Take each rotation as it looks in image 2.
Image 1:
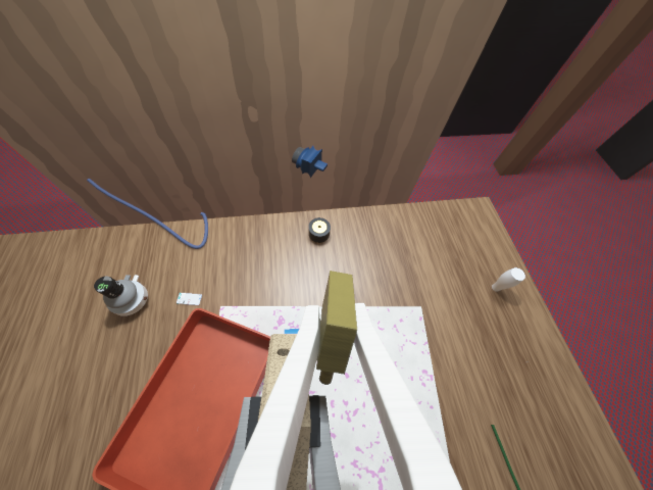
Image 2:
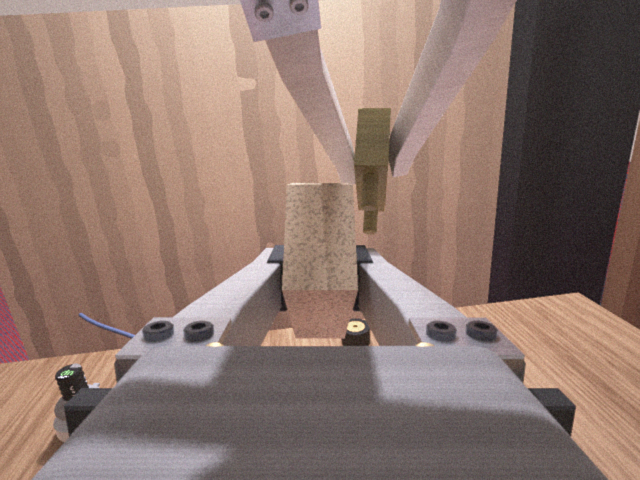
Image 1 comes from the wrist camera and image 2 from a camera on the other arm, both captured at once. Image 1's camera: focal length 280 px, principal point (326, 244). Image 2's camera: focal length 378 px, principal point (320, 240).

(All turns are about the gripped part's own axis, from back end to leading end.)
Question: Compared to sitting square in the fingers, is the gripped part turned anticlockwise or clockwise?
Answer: anticlockwise
